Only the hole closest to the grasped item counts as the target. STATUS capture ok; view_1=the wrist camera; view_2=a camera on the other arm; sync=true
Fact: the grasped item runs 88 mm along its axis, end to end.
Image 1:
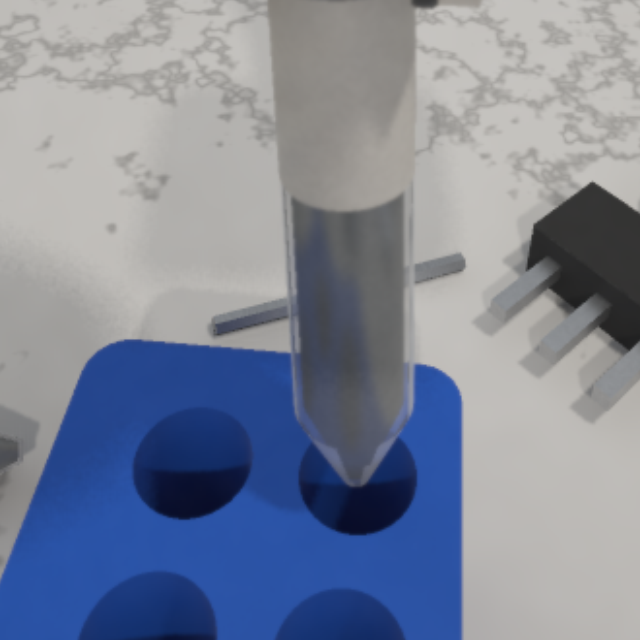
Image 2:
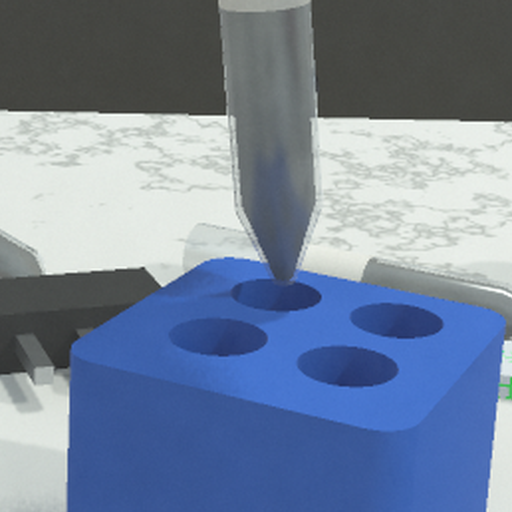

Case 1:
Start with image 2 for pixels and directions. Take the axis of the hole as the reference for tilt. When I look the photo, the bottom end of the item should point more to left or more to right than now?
left

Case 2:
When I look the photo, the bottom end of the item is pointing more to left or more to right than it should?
right

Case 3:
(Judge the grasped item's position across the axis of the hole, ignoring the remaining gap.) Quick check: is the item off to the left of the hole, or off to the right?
It's off to the right.

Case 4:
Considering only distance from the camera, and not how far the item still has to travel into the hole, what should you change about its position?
Move it farther from the camera

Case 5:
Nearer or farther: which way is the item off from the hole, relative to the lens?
Nearer
